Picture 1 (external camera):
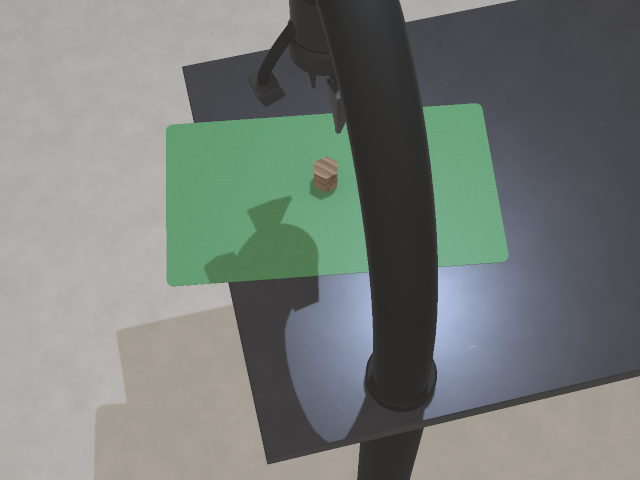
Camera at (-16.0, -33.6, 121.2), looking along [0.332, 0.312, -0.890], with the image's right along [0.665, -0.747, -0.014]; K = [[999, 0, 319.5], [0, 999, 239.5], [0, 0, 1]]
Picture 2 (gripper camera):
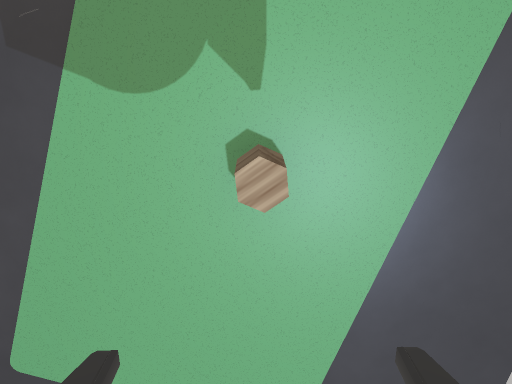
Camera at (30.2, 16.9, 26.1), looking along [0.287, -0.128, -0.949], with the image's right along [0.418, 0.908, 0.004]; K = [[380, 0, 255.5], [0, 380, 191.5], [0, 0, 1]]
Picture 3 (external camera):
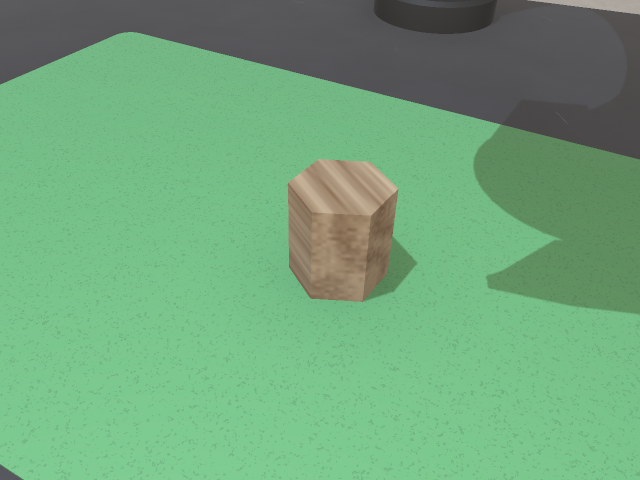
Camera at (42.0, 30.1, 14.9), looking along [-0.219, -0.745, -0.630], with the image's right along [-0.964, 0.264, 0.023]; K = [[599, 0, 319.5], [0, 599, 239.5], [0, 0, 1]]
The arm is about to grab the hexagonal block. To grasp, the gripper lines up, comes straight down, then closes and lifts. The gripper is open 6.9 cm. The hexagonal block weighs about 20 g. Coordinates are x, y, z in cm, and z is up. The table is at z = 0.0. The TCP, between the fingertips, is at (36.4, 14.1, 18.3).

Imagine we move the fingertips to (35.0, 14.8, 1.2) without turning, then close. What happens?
A finger catches its edge, and pushes it aside.
